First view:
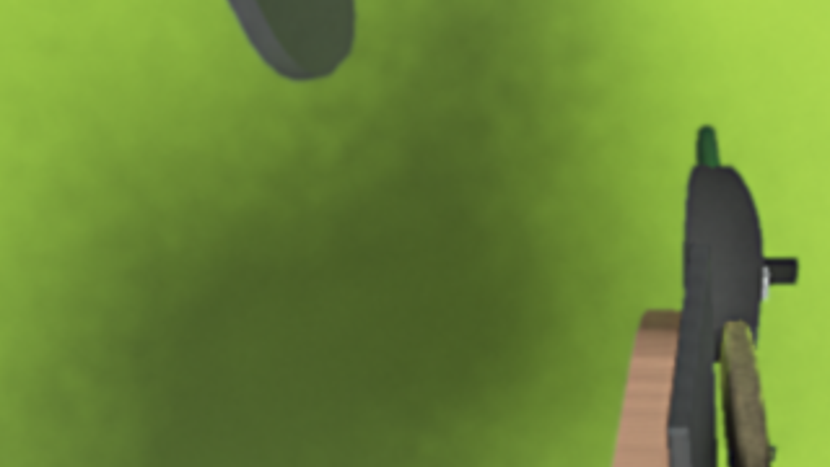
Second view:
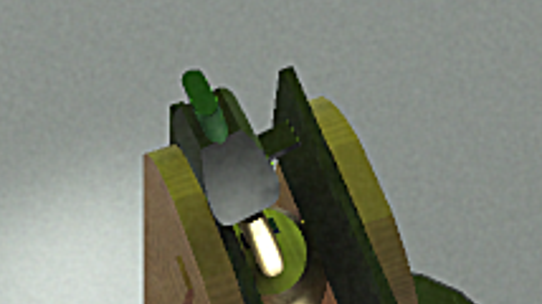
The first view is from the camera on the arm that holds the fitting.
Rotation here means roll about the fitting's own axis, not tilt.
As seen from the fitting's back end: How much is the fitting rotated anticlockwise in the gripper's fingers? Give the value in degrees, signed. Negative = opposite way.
-5
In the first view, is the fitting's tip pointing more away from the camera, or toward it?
away
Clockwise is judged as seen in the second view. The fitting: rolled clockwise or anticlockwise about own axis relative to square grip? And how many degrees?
5° anticlockwise
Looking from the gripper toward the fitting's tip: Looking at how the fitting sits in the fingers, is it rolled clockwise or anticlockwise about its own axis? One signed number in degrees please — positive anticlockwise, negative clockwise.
-5
